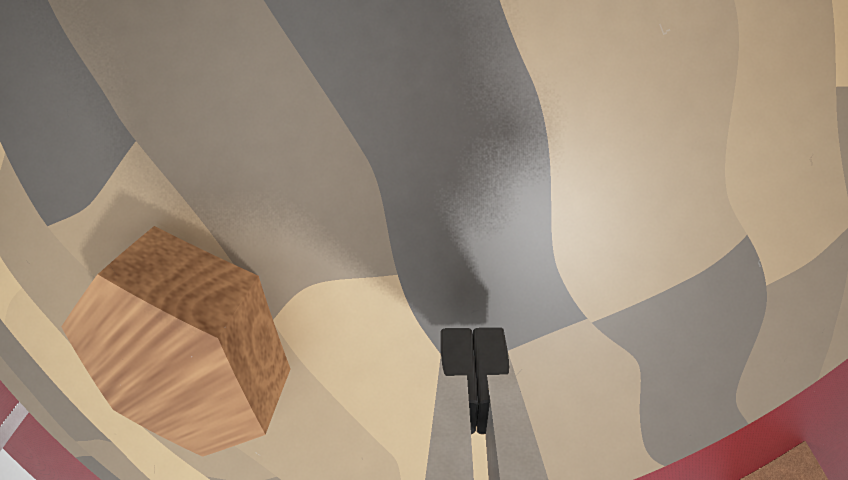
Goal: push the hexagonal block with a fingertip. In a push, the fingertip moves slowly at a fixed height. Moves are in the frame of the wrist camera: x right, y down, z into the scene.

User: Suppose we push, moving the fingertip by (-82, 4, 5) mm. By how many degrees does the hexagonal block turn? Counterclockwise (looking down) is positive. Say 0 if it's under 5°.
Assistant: 0
